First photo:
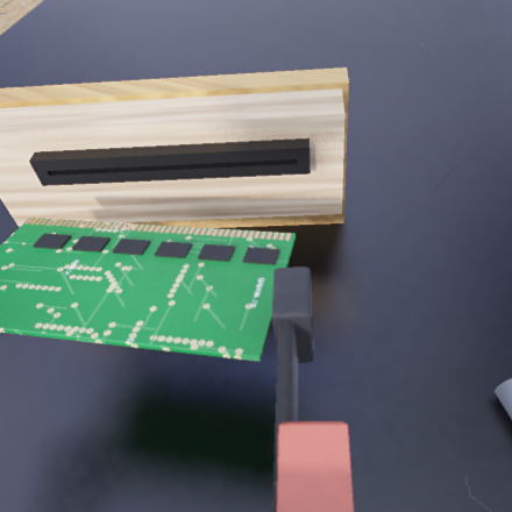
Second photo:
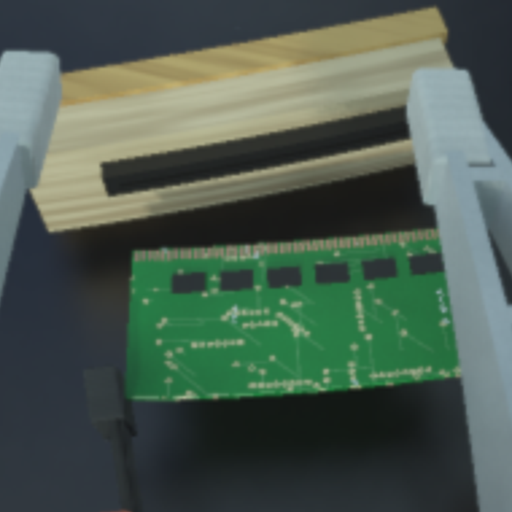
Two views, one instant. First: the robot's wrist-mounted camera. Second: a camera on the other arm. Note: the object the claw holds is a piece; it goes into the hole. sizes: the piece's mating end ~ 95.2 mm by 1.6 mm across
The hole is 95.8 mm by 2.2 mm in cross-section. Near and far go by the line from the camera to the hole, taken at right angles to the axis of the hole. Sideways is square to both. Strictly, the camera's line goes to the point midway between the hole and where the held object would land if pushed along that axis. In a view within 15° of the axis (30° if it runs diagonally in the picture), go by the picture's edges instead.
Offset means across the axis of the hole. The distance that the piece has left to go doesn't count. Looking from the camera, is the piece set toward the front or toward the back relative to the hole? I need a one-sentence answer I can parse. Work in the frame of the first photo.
It is set toward the back.
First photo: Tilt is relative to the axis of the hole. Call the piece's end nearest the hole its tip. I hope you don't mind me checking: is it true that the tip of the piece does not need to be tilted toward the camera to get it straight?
No
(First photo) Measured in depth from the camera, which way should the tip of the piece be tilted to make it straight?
Toward the camera
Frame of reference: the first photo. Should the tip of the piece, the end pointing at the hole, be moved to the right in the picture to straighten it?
No
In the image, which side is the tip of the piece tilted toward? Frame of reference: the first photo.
Right
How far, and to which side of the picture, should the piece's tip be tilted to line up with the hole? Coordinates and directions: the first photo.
11.8° to the left
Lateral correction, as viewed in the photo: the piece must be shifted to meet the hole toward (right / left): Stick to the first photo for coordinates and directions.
Left
